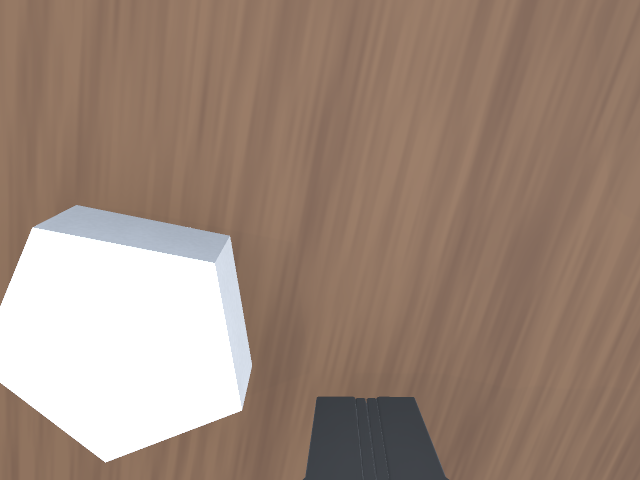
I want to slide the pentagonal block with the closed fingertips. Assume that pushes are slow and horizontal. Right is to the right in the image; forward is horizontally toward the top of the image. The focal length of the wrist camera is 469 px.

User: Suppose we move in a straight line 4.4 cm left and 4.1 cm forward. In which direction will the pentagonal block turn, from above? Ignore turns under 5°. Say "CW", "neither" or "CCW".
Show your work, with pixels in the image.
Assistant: The push goes from (364, 417) to (139, 237).
In the image, it goes mostly left.
The center of mass is at (130, 330). Projected to the push's height, it's at (127, 335).
The push's line passes above the center of mass.
Pushing left, above the center of mass, turns it counterclockwise.
Answer: CCW
